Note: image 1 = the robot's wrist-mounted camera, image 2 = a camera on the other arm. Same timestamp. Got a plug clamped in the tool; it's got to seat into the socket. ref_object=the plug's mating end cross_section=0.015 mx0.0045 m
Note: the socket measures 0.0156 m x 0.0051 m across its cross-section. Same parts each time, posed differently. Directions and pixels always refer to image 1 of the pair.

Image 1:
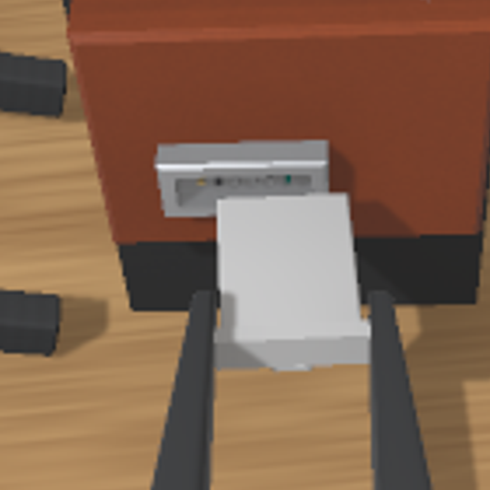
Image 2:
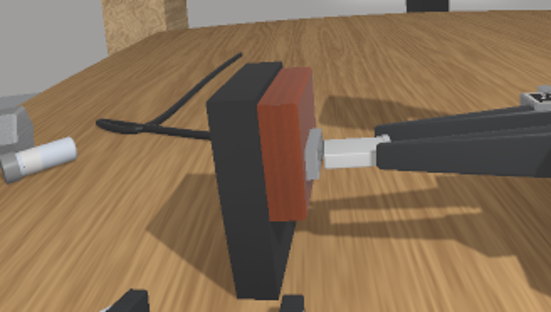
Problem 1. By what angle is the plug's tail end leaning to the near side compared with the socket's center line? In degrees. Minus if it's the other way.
0
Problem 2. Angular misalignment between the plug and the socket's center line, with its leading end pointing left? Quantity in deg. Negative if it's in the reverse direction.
4
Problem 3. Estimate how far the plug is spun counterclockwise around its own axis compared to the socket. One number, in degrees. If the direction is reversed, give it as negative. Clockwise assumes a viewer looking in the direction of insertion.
-3
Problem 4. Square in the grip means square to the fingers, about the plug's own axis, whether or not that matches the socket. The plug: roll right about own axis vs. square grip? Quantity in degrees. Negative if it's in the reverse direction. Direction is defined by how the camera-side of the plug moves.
0
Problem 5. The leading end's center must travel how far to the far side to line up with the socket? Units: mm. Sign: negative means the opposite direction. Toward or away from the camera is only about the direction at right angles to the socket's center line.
-1.8
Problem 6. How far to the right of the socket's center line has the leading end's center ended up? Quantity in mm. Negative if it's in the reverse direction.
4.4

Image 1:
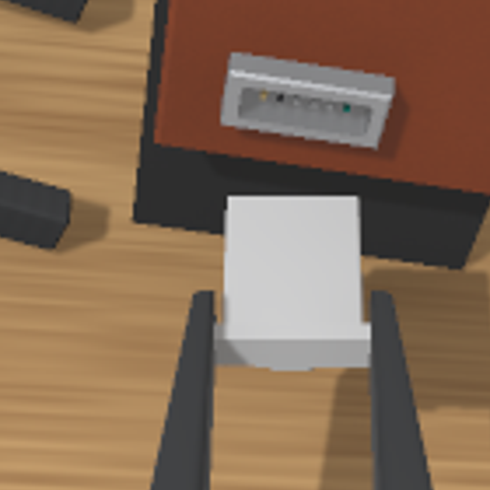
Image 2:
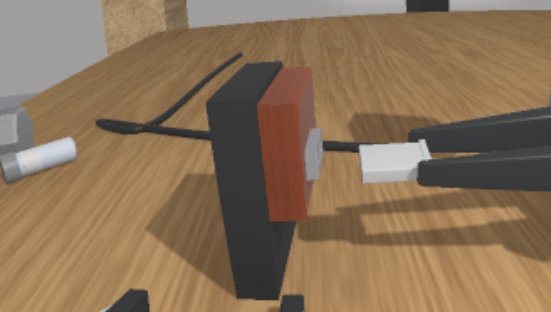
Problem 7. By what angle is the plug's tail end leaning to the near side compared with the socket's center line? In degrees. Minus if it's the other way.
0
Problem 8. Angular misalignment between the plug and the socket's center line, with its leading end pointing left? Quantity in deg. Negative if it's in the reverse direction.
3
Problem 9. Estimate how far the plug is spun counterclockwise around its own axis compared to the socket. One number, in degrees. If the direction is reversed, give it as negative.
9
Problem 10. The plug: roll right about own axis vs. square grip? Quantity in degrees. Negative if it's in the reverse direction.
0
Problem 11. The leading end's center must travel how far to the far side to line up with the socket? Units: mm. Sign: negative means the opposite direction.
-3.9
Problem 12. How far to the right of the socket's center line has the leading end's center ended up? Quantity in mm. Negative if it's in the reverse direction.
-0.7

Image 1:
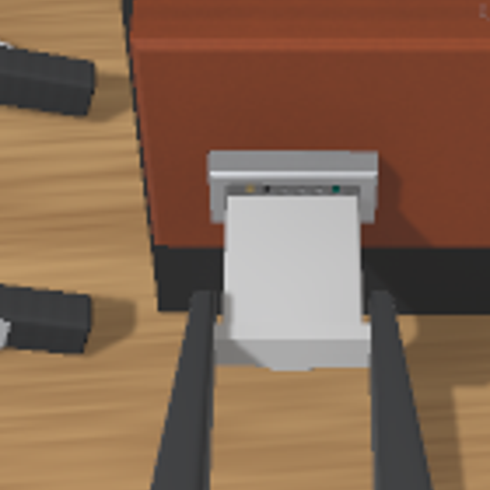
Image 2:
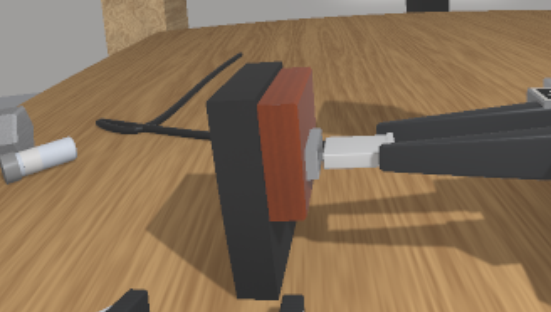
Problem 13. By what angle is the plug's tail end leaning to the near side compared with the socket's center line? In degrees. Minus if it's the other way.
0
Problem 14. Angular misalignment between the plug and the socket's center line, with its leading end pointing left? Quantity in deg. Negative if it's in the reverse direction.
0
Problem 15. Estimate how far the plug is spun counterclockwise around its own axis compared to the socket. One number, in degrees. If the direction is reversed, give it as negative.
0
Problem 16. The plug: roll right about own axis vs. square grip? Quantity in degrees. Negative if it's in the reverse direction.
0
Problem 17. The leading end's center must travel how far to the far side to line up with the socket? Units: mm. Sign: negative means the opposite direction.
0.0
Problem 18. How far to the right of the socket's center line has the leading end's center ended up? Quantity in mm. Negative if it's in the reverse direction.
0.0
